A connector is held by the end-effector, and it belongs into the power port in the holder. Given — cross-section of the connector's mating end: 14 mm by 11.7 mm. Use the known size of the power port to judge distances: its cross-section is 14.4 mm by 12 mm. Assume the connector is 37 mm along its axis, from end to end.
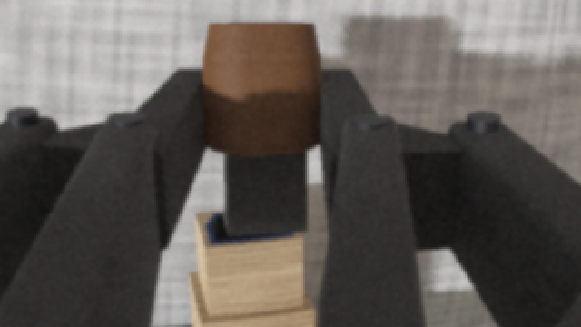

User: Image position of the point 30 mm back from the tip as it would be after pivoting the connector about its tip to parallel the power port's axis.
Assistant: (260, 66)

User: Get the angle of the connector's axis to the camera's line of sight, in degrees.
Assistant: 70°

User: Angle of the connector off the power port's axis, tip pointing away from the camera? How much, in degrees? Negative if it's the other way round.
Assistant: -7

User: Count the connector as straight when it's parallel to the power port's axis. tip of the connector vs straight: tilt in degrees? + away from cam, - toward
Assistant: -7°

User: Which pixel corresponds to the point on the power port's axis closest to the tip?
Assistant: (245, 200)

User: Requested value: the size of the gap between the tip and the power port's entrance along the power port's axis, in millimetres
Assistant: 6 mm

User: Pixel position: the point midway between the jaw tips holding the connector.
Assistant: (264, 104)

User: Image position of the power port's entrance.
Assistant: (246, 225)

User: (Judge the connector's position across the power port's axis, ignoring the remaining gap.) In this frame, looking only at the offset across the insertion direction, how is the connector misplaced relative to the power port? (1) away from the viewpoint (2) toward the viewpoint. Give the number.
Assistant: 2

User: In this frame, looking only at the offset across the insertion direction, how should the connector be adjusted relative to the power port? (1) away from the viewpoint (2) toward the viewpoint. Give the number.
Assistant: 1

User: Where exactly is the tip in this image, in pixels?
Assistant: (263, 223)
